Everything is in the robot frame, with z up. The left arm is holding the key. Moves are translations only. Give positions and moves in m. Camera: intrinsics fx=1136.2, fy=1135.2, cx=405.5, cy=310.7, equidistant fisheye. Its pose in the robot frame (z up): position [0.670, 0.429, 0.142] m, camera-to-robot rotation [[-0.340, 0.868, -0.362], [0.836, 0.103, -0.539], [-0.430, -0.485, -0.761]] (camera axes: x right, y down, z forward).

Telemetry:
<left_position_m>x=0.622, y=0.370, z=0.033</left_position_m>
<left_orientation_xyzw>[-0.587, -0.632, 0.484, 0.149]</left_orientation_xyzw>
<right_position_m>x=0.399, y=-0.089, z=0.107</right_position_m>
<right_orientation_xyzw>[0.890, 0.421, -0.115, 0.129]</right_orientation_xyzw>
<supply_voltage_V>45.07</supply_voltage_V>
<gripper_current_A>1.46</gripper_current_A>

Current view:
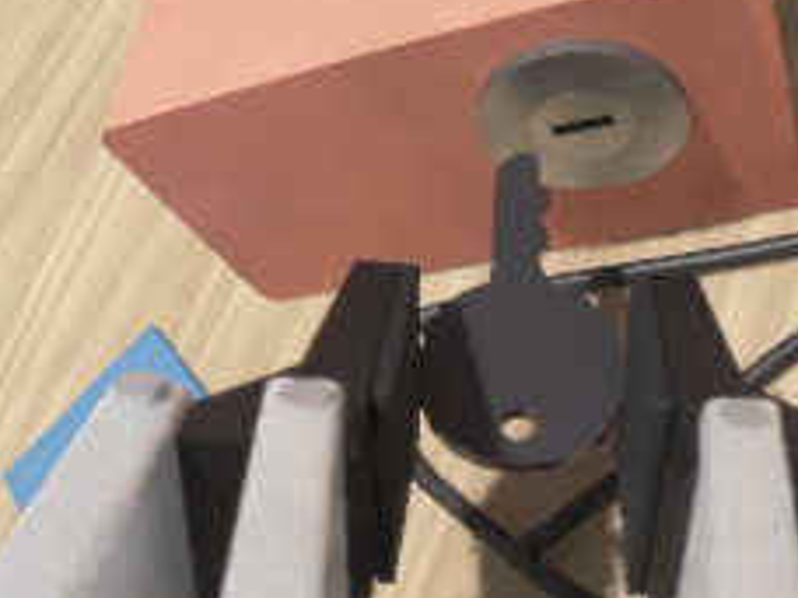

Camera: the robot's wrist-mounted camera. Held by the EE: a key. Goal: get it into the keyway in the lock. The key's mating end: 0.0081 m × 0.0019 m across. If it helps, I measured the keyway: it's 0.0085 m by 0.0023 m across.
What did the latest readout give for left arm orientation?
[-0.587, -0.632, 0.484, 0.149]

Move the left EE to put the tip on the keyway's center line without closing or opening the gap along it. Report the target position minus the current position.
x=-0.002, y=0.007, z=-0.002
